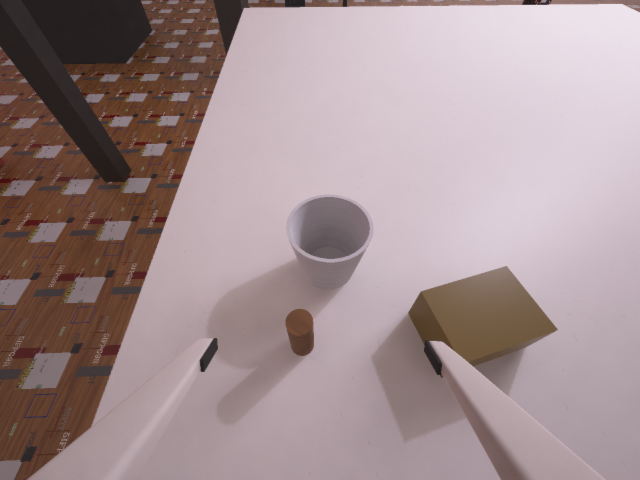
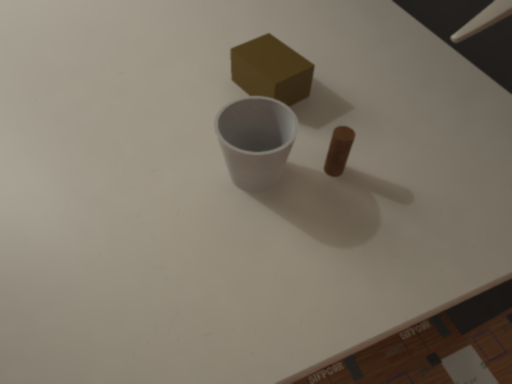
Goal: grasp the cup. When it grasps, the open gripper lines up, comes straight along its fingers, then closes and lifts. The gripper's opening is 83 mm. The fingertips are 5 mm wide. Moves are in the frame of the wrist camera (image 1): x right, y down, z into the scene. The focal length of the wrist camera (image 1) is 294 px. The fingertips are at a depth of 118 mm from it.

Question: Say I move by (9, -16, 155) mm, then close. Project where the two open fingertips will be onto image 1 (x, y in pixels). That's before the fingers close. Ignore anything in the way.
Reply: (285, 267) and (375, 268)

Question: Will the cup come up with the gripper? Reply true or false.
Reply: false

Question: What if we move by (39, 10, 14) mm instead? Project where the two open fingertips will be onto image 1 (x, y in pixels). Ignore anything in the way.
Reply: (315, 354) and (499, 357)

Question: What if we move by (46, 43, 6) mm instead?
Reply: (331, 439) and (529, 442)

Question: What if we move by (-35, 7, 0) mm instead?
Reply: (132, 361) and (338, 364)

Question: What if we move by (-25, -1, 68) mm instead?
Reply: (215, 304) and (346, 305)

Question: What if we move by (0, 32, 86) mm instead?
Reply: (260, 346) and (380, 348)

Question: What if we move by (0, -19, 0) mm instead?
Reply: (217, 295) and (424, 297)

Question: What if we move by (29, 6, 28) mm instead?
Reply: (294, 335) and (462, 337)

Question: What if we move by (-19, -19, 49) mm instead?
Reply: (214, 279) and (360, 280)
